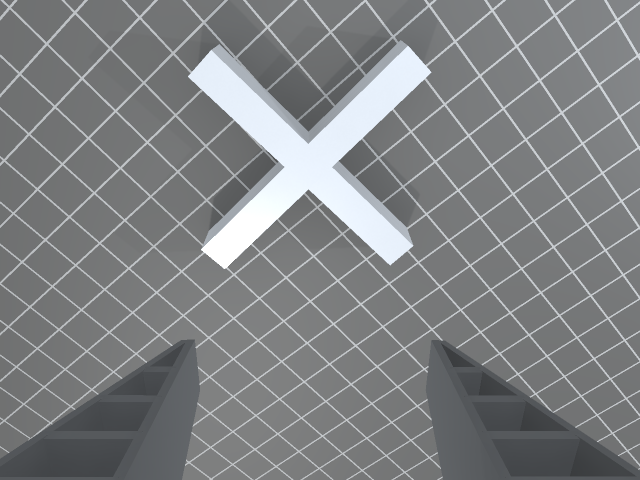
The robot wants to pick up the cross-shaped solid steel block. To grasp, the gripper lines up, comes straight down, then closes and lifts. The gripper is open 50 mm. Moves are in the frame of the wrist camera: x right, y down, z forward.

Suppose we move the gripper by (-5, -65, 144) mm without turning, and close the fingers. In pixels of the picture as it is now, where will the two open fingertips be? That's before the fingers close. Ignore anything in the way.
(253, 161) and (358, 161)

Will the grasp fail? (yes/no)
no
